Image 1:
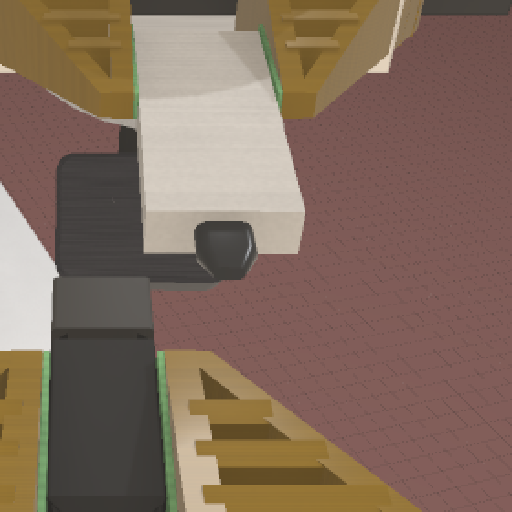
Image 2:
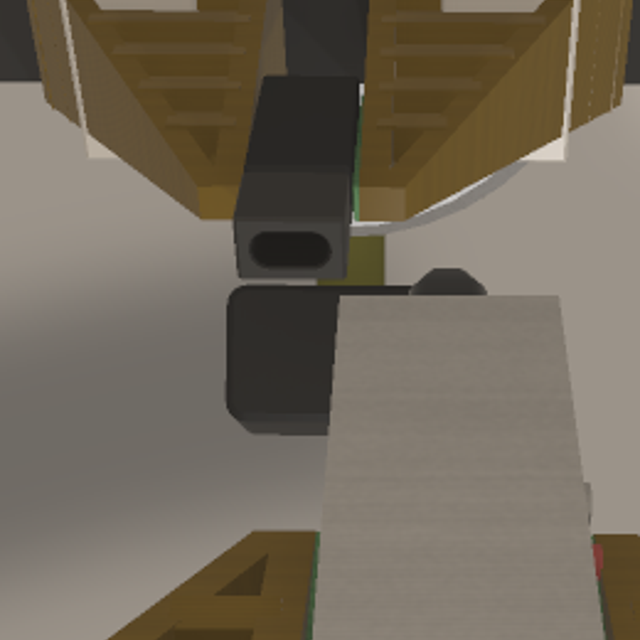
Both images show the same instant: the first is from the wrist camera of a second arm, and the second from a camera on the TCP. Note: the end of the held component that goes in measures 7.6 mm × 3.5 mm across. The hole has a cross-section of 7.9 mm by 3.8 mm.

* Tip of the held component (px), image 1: (229, 273)
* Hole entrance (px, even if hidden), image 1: (100, 299)
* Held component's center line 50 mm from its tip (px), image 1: (199, 77)
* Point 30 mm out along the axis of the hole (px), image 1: (97, 162)
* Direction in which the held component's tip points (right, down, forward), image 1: [-0.01, 0.70, -0.71]
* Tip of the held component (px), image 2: (447, 277)
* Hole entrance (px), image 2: (290, 250)
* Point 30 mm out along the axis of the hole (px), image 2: (262, 433)
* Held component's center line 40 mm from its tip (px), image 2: (454, 556)
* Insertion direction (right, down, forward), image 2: [0.02, -0.69, 0.73]
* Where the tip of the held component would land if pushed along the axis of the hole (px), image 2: (447, 248)
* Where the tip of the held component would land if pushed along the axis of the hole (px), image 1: (234, 301)
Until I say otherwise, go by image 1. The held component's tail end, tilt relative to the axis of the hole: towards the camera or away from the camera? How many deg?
0°
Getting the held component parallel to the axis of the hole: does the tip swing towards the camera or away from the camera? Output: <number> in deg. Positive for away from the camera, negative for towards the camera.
0
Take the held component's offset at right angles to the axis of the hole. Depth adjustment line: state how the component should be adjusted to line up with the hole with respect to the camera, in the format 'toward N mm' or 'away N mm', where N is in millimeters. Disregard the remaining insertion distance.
toward 2.5 mm
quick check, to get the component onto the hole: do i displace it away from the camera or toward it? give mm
toward the camera, 2.5 mm
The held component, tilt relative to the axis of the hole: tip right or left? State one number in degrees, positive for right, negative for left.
0
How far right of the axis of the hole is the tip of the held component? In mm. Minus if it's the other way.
15.5
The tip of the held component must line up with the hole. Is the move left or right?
Left
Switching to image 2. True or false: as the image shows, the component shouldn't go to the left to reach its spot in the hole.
False
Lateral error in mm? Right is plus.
15.6 mm
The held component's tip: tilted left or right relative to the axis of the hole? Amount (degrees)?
0°
